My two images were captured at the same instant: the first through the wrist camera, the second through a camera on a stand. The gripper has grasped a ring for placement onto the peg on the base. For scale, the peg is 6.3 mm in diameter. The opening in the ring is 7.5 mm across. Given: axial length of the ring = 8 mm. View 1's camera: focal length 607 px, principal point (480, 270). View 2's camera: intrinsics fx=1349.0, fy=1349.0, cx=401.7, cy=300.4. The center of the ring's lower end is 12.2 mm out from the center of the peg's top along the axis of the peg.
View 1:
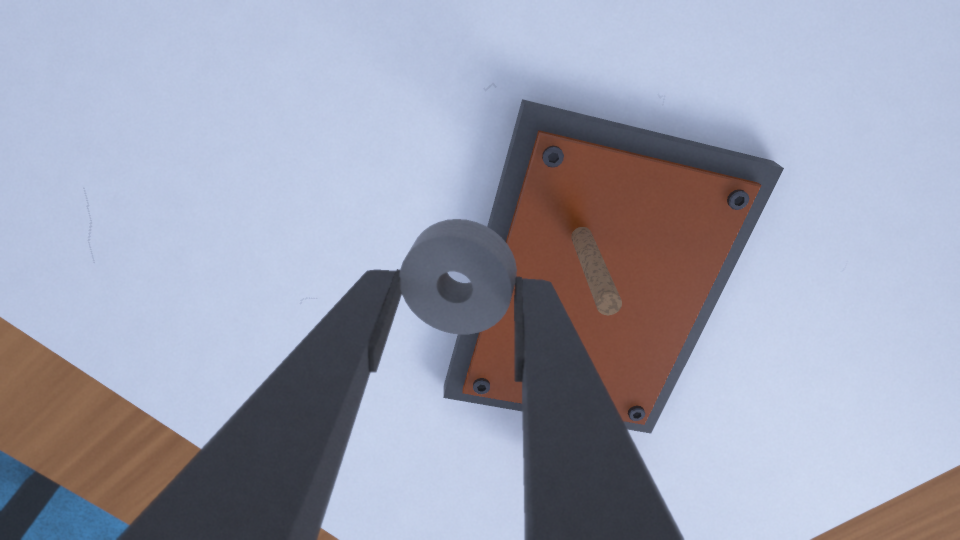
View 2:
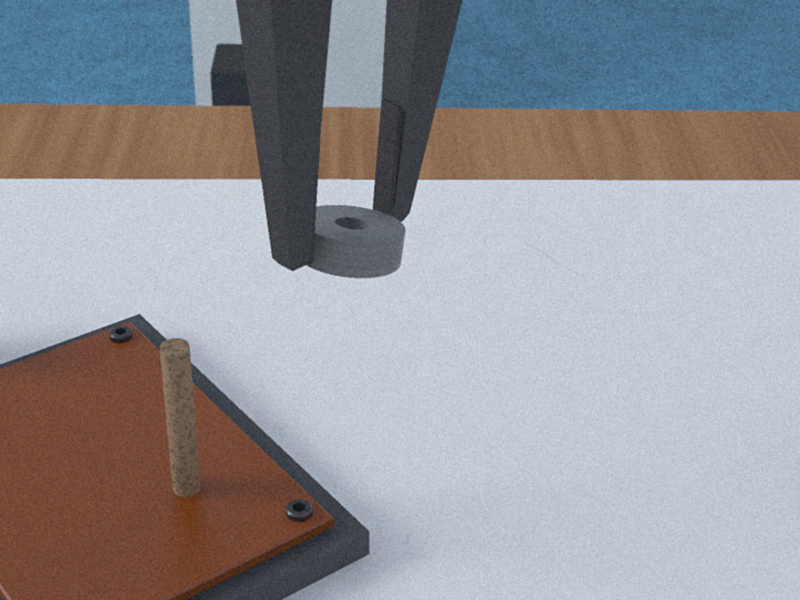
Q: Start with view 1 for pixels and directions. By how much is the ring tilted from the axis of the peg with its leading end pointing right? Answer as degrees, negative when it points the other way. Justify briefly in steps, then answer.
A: Leading end at (462, 267)
10 mm back along its center line: (452, 292)
If it were straight, that would be at (463, 291)
The difference has a component of 10.6 px left
At about 4.97 px/mm, that's 10.6 / 4.97 = 2.1 mm
Its tail end leans asin(2.1 / 10) = 12° that way, so its leading end points right
So: +12

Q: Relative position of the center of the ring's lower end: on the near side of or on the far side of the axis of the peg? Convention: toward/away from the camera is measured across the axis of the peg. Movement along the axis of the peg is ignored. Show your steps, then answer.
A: View 1: leading end at (462, 267), peg at (609, 304)
View 2: leading end at (347, 258), peg at (174, 346)
Let g be the gap along the axis, d the offset away from view 1's camera, and s the offset to the right in view 1
s ≈ -30.6 mm
In view 1 it looks -18.3 mm out along the axis: 0.56 g + 0.81 d + 0.15 s = -18.3
In view 2 it looks 15.8 mm out along the axis: 0.82 g + 0.33 d - 0.47 s = 15.8
Solving: g = 11.8 mm, d = -25.1 mm
So: near side
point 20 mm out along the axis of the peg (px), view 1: (629, 353)
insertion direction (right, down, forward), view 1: [-0.03, -0.48, 0.88]
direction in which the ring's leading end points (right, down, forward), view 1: [0.18, -0.50, 0.85]
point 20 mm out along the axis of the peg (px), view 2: (167, 266)
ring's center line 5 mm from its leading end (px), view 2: (350, 236)
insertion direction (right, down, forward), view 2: [-0.02, 0.83, 0.55]
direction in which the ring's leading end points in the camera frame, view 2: [-0.13, 0.91, 0.38]
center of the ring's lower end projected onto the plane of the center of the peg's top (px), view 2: (347, 305)
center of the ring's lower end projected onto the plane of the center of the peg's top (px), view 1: (462, 242)

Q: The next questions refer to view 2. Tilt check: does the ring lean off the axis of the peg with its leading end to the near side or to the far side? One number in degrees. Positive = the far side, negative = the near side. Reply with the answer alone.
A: -10

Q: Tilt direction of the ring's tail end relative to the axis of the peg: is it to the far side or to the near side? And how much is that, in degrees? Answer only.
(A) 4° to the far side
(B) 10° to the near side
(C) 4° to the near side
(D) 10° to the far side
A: D
